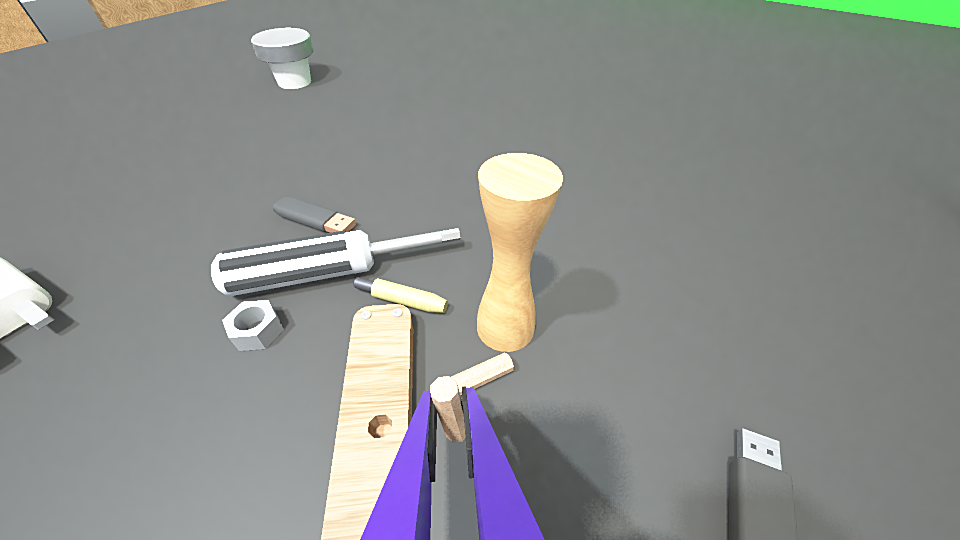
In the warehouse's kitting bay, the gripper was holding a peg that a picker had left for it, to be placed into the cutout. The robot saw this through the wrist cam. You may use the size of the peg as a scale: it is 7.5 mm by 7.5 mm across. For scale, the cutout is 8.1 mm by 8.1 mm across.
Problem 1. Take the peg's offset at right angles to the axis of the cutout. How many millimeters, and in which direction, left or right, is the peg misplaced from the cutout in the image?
24 mm, right

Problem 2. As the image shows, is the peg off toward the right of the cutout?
Yes

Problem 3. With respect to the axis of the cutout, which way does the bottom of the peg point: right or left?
Right

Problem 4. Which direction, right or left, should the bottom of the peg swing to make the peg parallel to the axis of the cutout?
Left

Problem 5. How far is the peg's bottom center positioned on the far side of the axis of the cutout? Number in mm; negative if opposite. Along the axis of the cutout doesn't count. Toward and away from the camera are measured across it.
-12

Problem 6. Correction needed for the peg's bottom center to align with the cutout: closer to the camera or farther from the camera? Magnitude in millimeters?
Farther, 12 mm
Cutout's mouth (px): (380, 426)
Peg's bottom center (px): (457, 431)
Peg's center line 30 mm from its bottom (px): (444, 389)
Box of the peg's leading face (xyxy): [445, 419, 468, 442]
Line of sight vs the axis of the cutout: 25 degrees
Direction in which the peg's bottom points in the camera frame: [0.08, 0.67, 0.74]
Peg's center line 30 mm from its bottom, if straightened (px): (453, 388)
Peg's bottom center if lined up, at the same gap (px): (377, 420)
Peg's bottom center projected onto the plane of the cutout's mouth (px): (457, 436)
